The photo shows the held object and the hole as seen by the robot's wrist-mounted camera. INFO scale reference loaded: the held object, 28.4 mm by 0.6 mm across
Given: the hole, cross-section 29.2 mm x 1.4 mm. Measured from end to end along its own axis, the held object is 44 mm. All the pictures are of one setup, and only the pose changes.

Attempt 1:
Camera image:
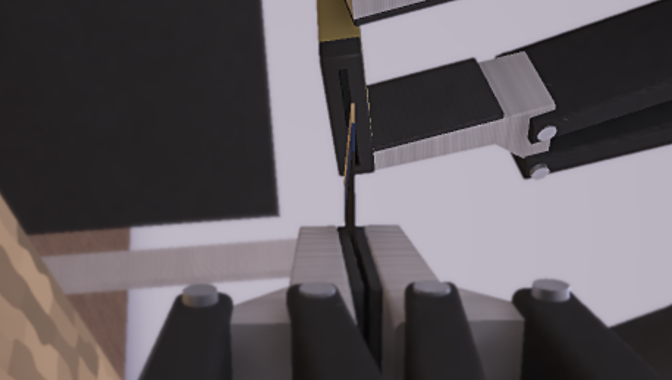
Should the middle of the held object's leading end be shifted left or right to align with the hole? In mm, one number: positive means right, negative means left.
+0.5
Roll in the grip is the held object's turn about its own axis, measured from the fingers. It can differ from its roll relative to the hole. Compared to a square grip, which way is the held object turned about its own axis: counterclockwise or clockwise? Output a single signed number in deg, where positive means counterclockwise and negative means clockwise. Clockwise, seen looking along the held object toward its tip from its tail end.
0
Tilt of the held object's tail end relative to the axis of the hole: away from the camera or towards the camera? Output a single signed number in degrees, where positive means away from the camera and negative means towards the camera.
+10
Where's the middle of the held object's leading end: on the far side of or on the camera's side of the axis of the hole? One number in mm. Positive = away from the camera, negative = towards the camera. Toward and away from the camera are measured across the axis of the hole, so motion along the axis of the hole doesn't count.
-3.6
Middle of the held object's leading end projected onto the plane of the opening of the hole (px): (345, 110)

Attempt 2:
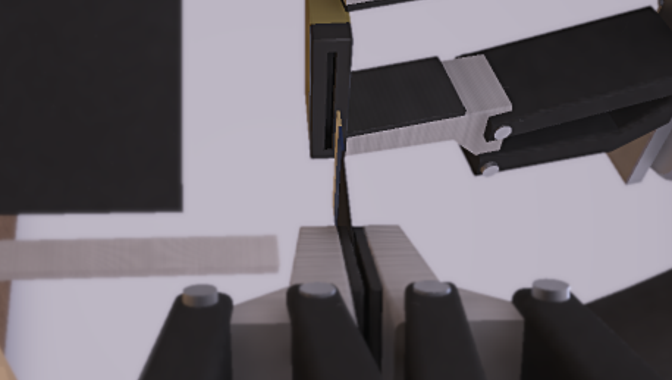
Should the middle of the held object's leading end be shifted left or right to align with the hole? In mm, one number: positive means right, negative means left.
0.0
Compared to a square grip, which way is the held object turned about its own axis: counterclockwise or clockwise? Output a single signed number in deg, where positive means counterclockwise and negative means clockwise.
0
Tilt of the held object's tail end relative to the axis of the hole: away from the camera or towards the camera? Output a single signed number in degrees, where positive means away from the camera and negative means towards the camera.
0
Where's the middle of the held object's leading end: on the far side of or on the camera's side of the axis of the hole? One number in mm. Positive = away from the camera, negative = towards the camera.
0.0
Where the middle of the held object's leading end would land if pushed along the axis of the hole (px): (329, 105)

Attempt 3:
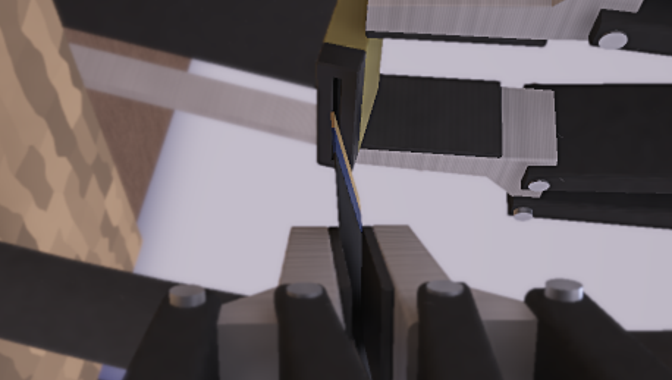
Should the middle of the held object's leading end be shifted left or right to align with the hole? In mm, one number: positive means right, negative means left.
-4.3
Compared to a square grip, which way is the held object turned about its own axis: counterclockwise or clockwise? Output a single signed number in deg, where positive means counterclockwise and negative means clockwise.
+14
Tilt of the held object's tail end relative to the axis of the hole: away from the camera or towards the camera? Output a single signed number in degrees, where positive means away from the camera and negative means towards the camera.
-12
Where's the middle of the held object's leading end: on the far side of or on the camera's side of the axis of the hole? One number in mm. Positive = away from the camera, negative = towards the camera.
+3.8
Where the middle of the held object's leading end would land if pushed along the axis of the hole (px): (352, 139)

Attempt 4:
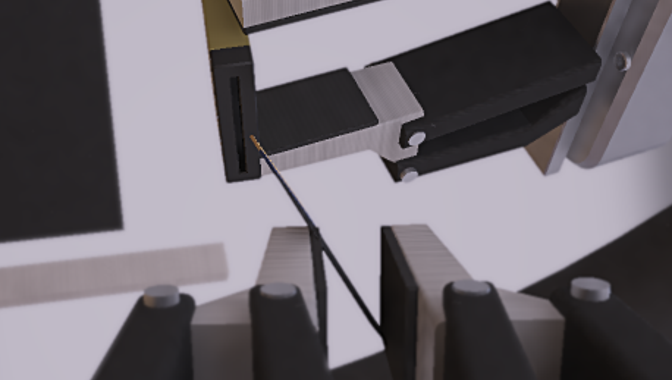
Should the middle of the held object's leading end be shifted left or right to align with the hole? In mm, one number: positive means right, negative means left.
-6.1
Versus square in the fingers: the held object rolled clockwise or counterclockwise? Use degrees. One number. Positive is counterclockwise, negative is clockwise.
+21
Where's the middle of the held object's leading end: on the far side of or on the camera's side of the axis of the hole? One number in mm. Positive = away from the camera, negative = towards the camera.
0.0
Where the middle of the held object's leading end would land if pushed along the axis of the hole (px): (267, 123)

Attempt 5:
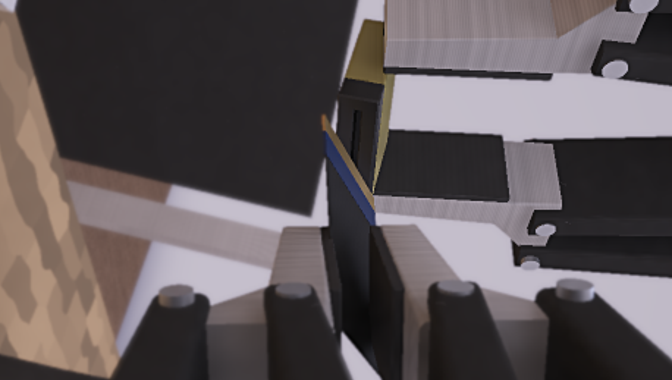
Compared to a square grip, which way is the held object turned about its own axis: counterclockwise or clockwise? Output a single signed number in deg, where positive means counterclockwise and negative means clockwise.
+23
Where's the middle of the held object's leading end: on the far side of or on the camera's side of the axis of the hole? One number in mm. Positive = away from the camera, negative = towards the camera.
-4.7
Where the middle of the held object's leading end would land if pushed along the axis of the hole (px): (353, 145)

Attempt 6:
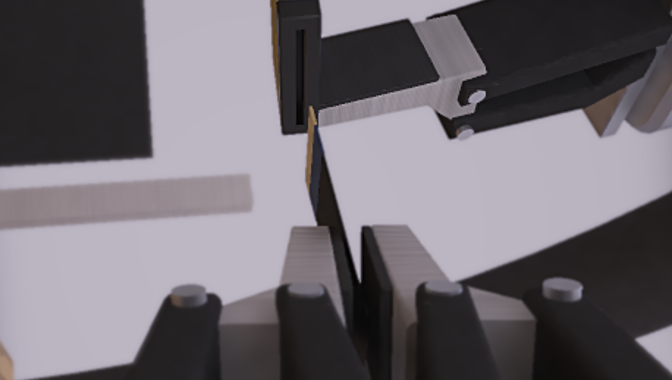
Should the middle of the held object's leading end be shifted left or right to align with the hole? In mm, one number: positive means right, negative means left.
+0.2
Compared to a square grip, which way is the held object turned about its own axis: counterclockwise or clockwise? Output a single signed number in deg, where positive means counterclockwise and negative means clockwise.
-1
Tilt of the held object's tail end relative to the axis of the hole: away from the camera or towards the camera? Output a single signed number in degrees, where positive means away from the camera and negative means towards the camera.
+7
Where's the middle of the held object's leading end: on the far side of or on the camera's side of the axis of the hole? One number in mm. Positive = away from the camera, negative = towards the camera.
+0.3
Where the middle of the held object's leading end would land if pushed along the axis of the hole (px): (299, 83)

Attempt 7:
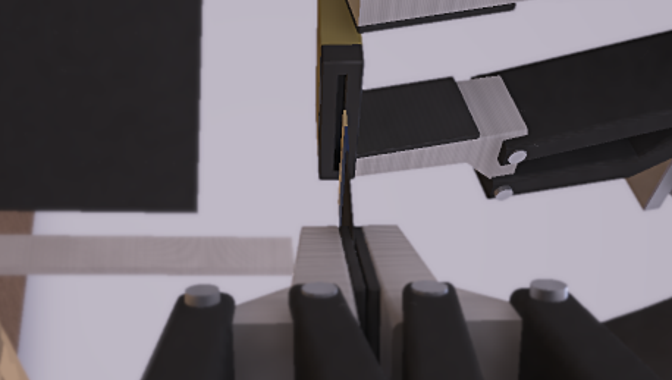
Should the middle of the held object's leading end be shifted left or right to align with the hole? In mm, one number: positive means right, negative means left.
0.0
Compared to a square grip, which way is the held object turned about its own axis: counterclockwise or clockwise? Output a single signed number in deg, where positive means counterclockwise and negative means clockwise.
0
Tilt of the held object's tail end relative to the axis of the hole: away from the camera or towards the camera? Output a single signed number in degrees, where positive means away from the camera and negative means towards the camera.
0
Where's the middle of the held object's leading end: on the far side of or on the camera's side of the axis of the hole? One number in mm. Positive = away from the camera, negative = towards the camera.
0.0
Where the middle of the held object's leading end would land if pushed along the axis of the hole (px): (339, 127)
